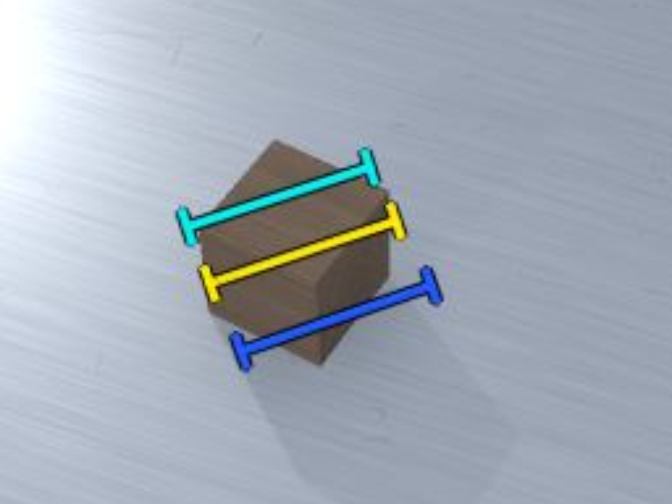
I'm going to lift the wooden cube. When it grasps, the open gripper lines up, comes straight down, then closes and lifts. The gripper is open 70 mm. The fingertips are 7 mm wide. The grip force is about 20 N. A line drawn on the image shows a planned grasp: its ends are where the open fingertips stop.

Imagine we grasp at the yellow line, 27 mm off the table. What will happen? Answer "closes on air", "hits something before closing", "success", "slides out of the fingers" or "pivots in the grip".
success
